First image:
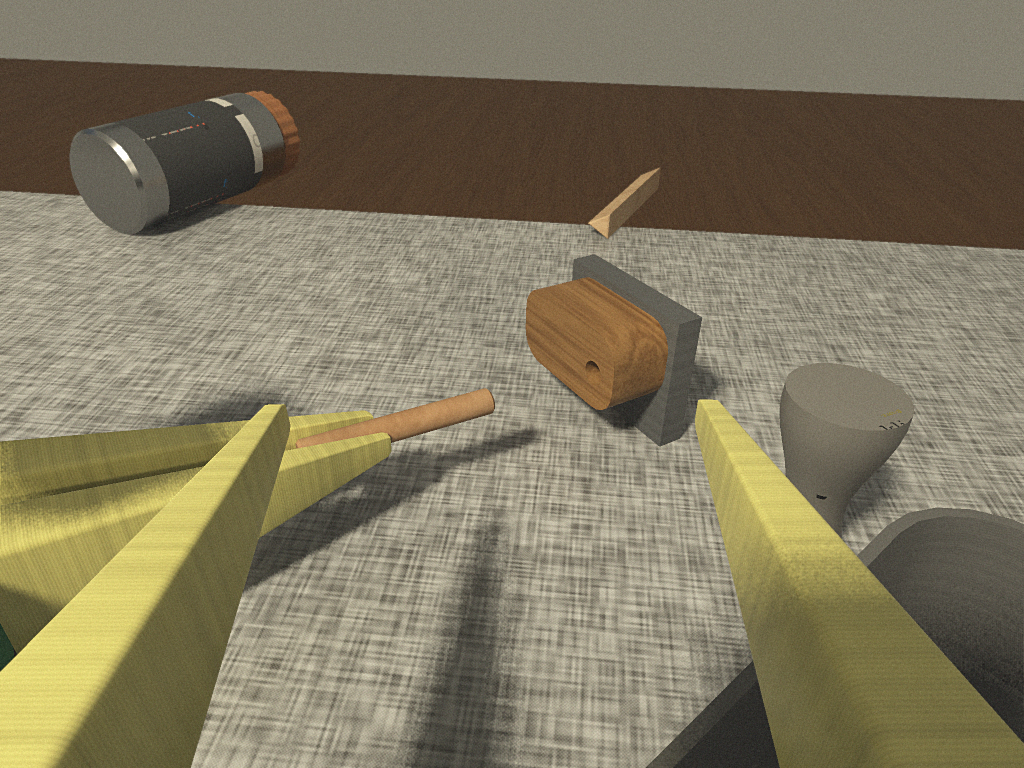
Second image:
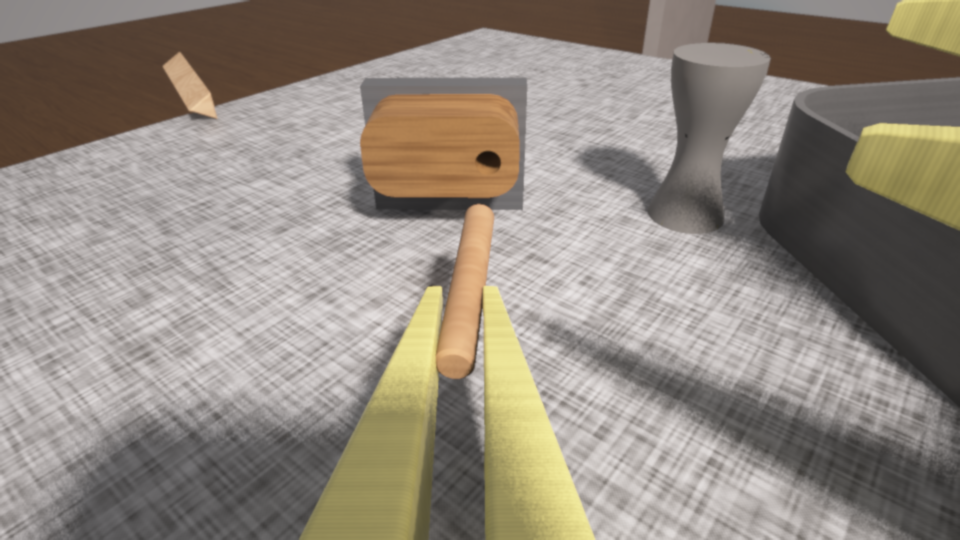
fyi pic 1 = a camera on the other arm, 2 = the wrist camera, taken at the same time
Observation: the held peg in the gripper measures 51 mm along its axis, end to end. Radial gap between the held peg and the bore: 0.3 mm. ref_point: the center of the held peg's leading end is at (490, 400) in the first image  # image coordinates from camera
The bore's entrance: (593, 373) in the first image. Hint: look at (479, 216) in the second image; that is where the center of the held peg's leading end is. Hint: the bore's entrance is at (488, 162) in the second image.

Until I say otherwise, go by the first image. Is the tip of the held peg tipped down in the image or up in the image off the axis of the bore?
Down
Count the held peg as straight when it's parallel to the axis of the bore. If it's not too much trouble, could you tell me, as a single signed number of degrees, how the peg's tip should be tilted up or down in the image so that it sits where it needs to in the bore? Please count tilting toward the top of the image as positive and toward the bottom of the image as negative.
+1.7°
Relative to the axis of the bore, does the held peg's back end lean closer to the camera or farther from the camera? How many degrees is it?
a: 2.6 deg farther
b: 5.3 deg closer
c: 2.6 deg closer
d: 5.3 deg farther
a
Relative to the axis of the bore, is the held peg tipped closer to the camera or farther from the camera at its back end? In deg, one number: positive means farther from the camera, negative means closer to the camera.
2.6
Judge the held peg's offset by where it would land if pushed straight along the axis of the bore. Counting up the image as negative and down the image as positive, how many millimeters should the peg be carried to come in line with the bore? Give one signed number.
+2 mm
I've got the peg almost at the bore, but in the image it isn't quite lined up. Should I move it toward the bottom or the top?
bottom
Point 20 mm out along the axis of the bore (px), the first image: (534, 392)
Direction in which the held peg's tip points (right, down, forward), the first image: [0.89, -0.24, 0.40]
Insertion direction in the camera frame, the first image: [0.86, -0.27, 0.44]
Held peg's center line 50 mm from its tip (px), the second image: (455, 361)
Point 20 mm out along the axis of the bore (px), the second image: (486, 194)
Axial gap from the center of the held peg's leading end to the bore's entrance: 33 mm
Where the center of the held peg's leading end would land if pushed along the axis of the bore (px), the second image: (483, 159)
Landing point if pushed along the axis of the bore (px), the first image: (590, 368)
